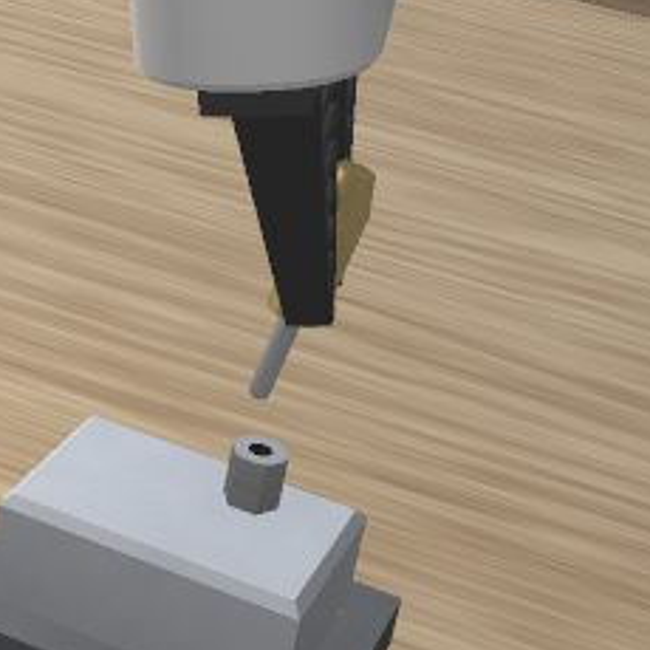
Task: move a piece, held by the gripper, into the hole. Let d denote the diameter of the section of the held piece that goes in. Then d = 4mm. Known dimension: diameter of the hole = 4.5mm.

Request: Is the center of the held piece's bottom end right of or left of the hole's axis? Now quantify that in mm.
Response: 2.6 mm left
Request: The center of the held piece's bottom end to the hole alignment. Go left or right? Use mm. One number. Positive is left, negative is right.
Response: -2.6
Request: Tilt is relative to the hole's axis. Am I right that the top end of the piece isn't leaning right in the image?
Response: No
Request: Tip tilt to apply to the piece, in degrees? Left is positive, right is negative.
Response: -11°
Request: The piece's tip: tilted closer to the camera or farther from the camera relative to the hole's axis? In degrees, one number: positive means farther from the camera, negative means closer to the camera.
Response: 1
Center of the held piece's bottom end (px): [257, 395]
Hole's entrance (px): [260, 450]
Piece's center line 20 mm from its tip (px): [298, 302]
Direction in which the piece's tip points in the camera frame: [-0.32, 0.85, 0.42]
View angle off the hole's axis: 61°
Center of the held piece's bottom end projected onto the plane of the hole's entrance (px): [246, 447]
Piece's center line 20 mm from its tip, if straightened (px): [277, 294]
